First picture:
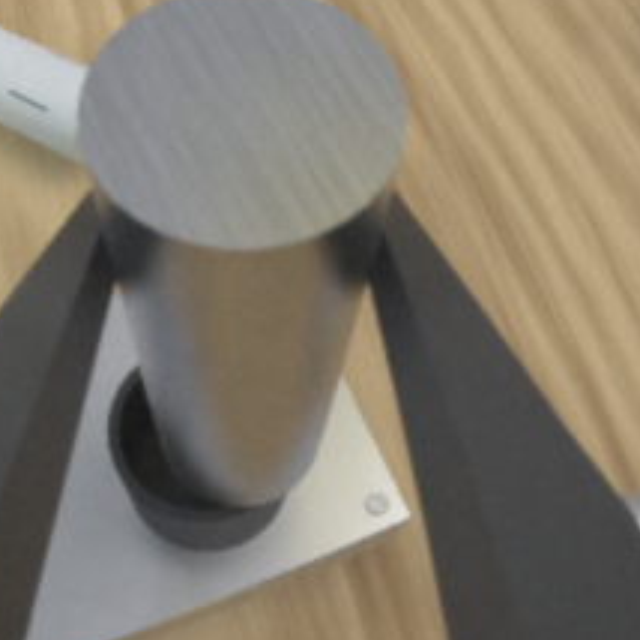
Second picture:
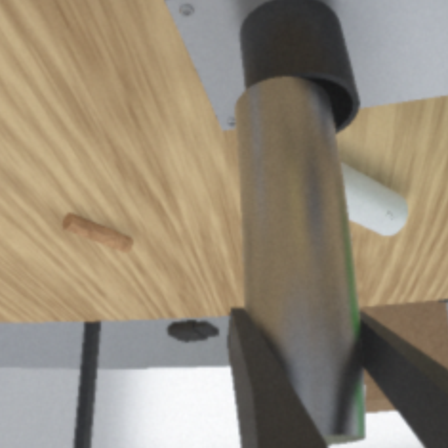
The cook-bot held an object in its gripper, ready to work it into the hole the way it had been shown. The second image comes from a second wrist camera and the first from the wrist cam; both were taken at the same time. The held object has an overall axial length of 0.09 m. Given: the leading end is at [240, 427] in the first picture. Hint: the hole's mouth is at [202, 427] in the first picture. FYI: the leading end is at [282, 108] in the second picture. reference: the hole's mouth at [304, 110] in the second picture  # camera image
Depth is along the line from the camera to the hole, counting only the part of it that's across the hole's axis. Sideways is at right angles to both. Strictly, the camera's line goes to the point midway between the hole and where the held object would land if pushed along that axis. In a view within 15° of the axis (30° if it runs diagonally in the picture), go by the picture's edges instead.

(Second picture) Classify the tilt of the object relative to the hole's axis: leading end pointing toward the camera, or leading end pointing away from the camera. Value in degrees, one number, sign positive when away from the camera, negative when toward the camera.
0
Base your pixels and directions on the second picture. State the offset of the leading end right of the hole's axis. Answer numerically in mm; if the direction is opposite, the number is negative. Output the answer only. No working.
-6.2
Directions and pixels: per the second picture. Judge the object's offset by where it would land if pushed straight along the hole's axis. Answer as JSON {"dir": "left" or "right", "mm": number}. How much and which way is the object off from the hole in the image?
{"dir": "left", "mm": 6.2}
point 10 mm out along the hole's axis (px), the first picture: [200, 409]
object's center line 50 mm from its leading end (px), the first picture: [241, 305]
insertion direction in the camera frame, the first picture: [0.06, 0.46, 0.88]
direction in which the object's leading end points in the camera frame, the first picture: [0.06, 0.46, 0.88]
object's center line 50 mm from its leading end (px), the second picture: [299, 274]
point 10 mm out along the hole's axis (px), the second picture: [308, 139]
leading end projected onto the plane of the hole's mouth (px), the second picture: [282, 108]
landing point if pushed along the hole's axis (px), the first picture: [240, 428]
